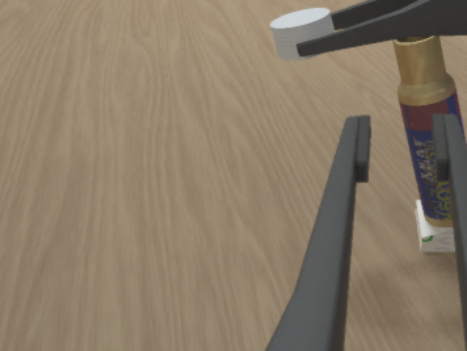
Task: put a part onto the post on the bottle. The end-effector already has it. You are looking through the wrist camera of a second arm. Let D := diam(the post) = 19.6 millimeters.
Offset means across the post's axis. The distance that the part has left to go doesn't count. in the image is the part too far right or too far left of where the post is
too far left
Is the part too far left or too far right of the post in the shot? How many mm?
Left, 43.7 mm
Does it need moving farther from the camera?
Yes.
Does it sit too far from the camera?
No.
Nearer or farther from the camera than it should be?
nearer
